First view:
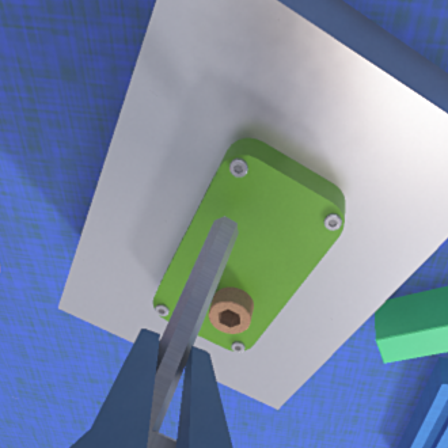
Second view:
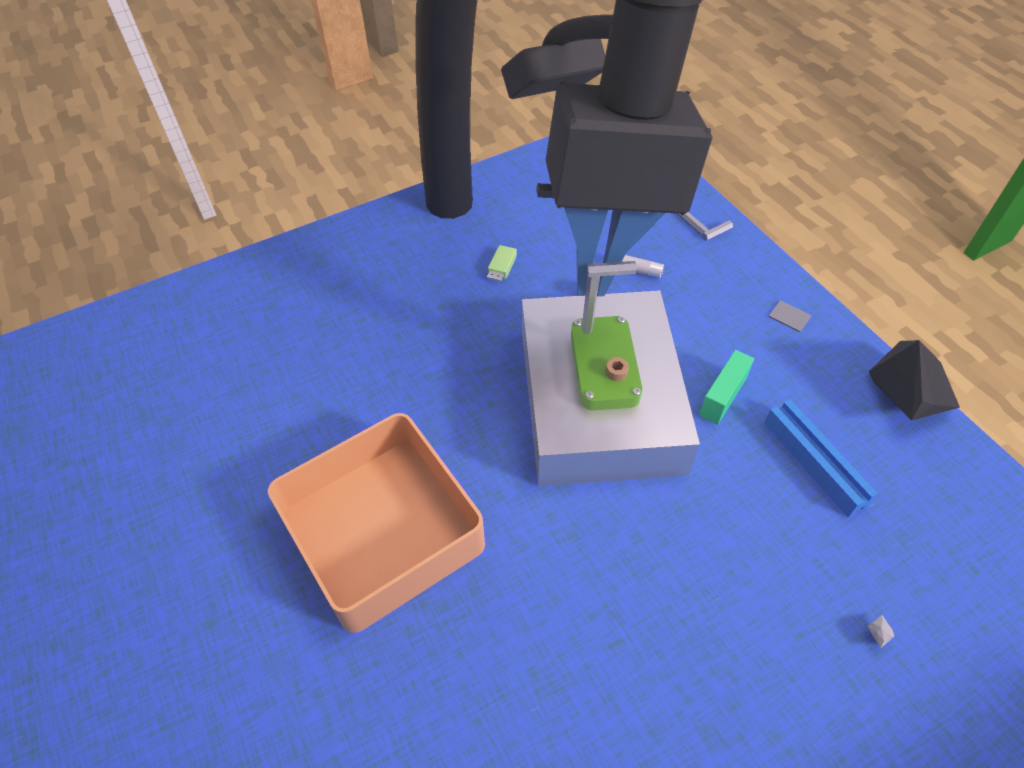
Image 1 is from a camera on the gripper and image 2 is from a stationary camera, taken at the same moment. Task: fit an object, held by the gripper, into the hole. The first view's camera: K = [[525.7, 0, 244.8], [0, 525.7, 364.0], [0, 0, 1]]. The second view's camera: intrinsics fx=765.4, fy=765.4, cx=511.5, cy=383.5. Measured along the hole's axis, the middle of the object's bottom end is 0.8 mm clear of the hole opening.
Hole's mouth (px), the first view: x=229, y=318
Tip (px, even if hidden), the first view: x=226, y=226
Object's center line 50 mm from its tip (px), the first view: x=179, y=338
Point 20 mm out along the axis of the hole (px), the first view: x=219, y=353
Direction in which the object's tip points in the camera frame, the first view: [0.25, -0.79, 0.56]
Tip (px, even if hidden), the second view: x=586, y=329
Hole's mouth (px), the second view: x=617, y=365
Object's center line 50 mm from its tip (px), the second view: x=591, y=295
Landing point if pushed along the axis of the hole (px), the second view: x=586, y=330
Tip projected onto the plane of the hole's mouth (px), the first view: x=227, y=225

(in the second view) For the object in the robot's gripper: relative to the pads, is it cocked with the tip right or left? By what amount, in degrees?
Right, 8.8°

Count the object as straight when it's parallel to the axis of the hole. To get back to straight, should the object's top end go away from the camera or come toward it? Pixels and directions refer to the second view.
Away

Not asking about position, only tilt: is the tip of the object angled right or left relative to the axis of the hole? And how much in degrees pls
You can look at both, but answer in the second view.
Left, 1.0°

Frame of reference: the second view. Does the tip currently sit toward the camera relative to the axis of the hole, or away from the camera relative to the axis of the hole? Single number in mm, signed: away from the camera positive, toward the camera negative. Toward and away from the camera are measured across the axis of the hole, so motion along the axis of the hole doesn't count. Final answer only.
32.0

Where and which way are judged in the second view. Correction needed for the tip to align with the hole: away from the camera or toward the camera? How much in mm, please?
Toward, 32.0 mm

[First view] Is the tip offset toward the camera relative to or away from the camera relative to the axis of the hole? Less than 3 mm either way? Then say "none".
Toward
